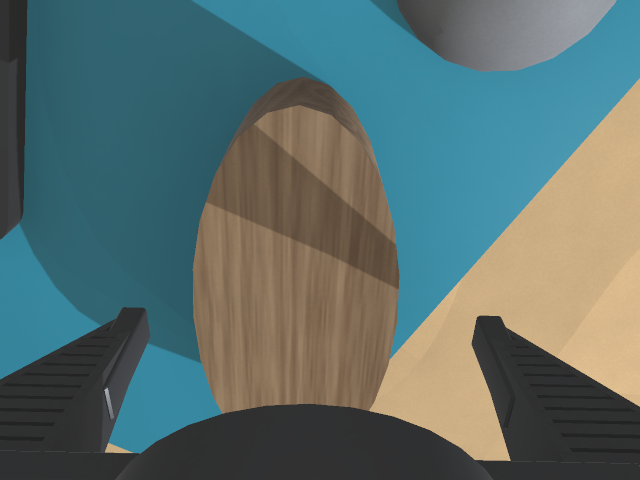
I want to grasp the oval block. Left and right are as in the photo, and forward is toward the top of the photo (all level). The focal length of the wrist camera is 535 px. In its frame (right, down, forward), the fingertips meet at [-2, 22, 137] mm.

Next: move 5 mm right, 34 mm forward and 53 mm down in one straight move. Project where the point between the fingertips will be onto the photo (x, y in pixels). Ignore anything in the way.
[327, 136]

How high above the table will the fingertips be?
-11 mm

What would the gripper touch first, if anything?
The table

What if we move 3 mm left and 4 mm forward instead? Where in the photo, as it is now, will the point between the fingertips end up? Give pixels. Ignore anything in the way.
[301, 313]

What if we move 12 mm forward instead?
[311, 286]

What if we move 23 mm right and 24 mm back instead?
[394, 395]
